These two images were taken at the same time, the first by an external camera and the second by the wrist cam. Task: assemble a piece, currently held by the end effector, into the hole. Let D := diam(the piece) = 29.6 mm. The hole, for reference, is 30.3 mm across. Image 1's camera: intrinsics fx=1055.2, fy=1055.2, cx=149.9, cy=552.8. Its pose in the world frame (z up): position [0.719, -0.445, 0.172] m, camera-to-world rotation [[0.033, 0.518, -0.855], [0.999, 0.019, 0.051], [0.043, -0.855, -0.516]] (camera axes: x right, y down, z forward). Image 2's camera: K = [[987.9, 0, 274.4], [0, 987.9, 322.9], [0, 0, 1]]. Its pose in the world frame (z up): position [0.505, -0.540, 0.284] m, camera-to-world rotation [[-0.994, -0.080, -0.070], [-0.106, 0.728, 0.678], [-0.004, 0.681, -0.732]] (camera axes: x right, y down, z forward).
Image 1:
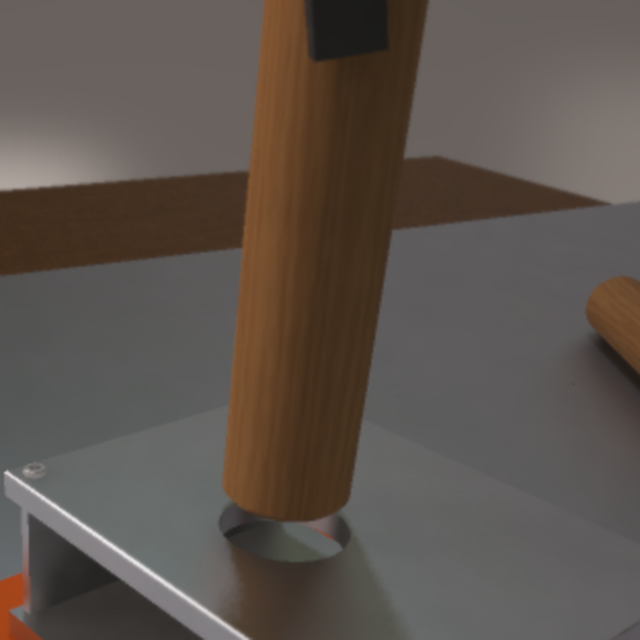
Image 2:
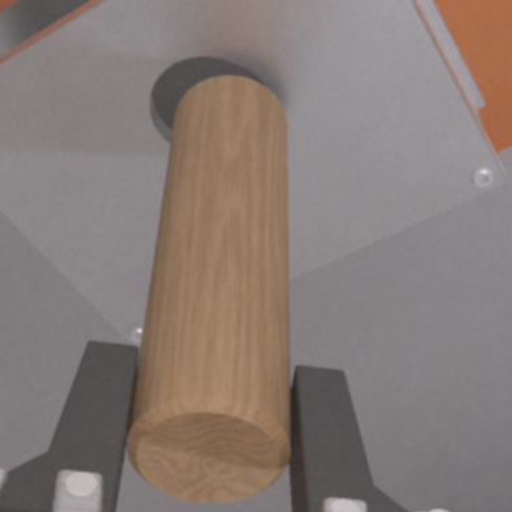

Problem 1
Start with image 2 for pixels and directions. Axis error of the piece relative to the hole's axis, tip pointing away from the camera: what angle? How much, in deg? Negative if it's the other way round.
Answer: 0
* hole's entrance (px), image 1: (284, 527)
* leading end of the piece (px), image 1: (284, 495)
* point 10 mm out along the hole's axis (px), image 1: (289, 488)
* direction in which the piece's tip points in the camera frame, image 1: [-0.04, 0.86, 0.52]
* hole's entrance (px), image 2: (206, 108)
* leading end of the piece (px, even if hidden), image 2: (231, 122)
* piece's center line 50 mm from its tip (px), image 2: (223, 240)
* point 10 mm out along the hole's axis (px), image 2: (204, 128)
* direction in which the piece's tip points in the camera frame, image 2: [0.00, -0.68, 0.73]
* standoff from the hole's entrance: 4.7 mm
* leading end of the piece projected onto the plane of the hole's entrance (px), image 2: (231, 113)
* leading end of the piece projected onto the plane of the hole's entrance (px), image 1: (282, 512)
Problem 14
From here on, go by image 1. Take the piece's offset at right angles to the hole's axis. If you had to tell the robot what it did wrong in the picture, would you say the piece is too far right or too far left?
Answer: I'd say it's too far left.
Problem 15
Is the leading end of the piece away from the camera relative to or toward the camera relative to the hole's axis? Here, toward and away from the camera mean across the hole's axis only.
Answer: away
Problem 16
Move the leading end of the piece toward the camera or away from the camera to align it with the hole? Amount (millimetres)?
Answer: toward, 6.8 mm
